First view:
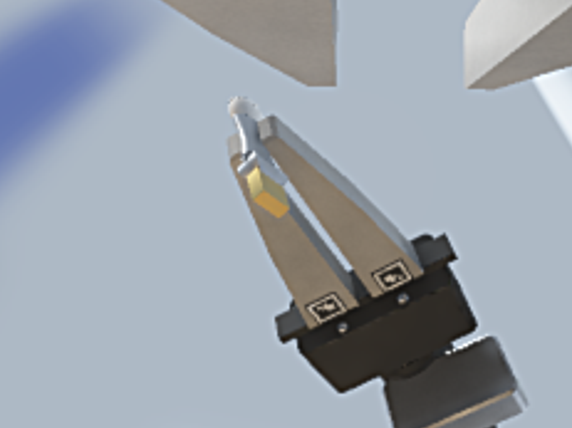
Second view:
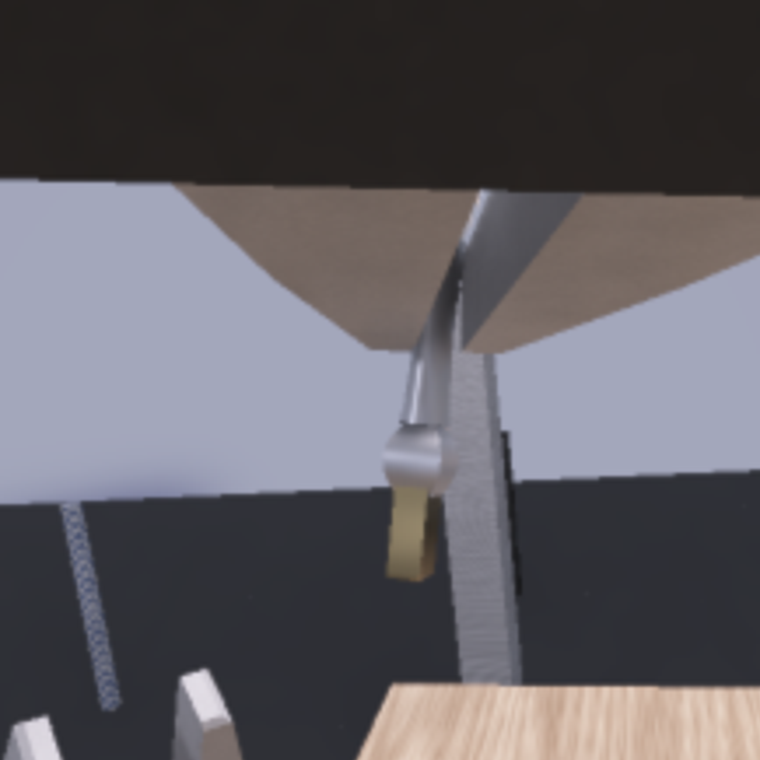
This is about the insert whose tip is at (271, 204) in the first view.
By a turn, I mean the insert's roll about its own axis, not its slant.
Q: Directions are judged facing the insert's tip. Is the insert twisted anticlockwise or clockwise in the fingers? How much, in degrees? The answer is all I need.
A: 16 degrees anticlockwise
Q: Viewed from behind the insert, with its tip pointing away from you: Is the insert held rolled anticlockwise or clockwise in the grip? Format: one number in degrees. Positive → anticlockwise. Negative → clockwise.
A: -16
